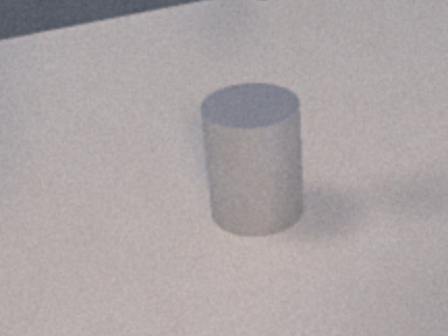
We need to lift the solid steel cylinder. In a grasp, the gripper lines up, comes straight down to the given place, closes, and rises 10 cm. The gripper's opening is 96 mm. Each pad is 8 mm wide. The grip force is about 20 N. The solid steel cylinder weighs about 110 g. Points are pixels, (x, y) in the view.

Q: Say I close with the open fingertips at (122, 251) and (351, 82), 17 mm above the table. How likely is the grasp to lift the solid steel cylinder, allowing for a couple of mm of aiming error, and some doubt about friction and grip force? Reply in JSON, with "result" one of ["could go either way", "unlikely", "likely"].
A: {"result": "likely"}
